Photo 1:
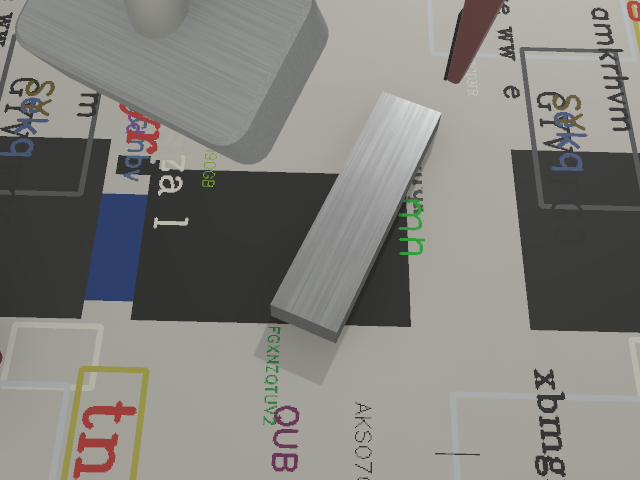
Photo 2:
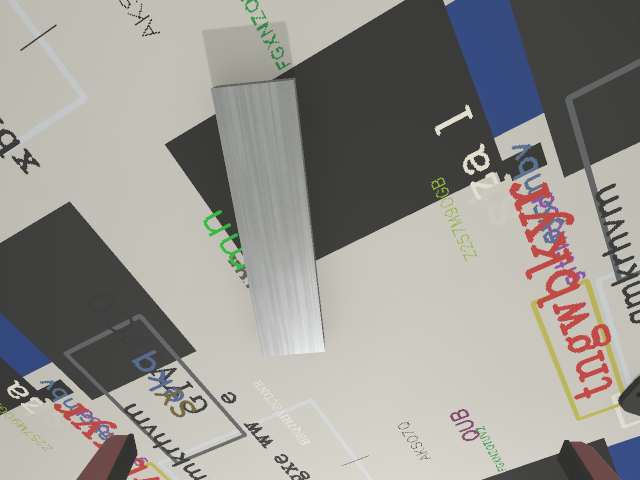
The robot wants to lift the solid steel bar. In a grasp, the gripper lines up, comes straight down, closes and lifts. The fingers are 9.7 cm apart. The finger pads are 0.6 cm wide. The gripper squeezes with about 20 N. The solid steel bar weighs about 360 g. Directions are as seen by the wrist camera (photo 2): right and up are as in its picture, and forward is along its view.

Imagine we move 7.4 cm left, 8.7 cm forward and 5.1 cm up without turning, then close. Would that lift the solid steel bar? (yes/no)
no

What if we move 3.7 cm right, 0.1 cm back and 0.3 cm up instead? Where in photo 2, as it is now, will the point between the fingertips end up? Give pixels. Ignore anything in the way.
[511, 436]
